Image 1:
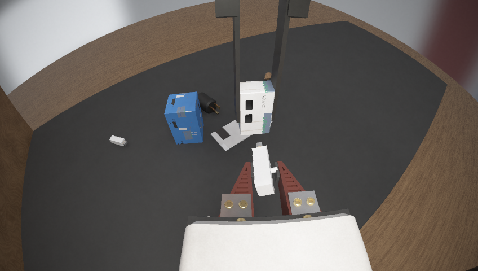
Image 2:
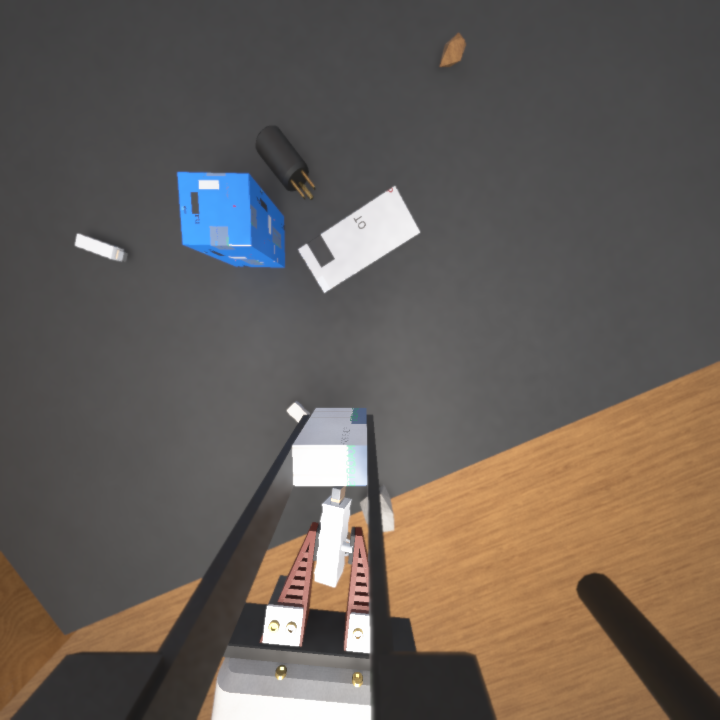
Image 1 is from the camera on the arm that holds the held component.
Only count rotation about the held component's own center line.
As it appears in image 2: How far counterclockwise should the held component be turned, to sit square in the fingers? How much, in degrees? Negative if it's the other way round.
15.7

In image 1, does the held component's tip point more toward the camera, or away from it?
away
